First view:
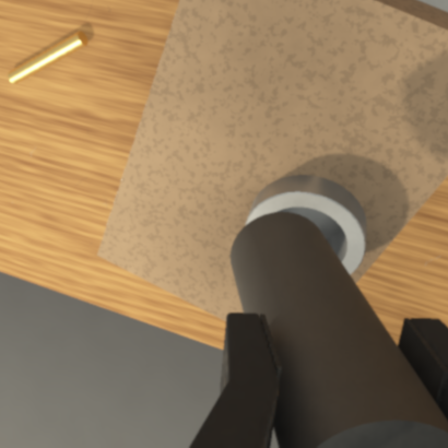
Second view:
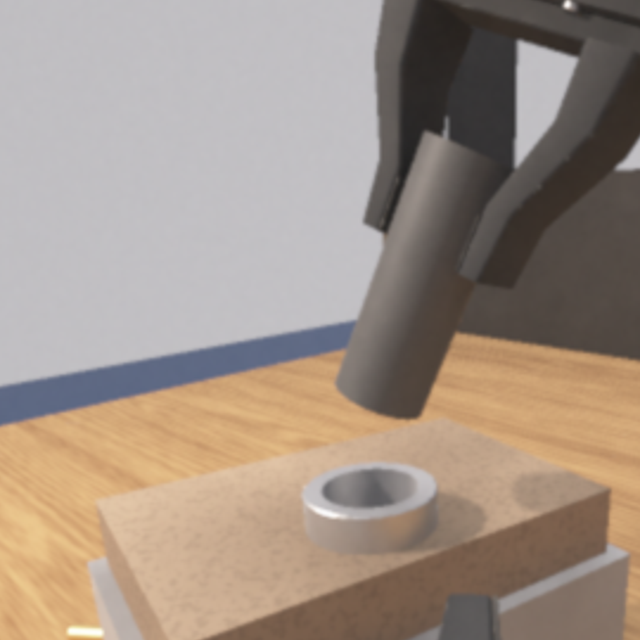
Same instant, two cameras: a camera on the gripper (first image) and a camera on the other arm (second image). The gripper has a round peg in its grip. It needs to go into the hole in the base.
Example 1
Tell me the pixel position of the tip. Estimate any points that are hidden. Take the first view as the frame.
(278, 255)
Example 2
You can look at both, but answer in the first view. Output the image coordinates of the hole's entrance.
(302, 242)
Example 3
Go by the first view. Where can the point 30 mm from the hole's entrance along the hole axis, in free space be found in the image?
(289, 304)
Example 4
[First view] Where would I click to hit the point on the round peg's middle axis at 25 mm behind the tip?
(300, 305)
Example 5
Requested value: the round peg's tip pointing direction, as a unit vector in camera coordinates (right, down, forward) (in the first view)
[0.02, -0.36, 0.93]
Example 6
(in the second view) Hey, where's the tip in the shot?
(378, 397)
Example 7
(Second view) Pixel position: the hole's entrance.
(370, 487)
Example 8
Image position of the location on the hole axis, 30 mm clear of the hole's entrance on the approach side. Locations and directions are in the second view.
(365, 389)
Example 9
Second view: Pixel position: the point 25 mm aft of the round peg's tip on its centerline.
(408, 321)
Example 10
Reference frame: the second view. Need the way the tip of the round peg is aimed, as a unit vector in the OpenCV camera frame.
[-0.38, 0.86, 0.33]
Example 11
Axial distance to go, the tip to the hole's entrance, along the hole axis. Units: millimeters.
24 mm
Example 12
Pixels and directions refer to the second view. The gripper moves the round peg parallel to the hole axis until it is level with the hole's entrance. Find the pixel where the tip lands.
(382, 470)
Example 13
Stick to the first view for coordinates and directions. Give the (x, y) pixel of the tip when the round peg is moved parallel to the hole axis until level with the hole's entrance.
(289, 210)
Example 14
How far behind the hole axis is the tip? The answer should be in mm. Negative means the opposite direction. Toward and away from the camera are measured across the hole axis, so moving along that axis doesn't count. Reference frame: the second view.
+13
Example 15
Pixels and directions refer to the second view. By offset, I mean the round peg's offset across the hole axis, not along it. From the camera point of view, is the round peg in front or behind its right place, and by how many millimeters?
Behind, 13 mm
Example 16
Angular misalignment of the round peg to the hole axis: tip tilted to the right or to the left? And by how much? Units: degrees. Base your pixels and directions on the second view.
left, 22°
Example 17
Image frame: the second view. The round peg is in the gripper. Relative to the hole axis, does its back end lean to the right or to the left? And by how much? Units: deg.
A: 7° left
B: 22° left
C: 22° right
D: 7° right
C
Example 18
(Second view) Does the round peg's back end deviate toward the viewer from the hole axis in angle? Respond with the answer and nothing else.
yes
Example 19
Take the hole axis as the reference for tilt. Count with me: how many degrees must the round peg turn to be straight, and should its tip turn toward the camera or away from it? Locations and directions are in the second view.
5 degrees, toward the camera.
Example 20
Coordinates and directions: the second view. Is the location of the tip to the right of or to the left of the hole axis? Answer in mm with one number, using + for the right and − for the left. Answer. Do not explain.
+4
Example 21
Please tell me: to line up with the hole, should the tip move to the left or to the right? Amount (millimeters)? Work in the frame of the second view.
left, 4 mm
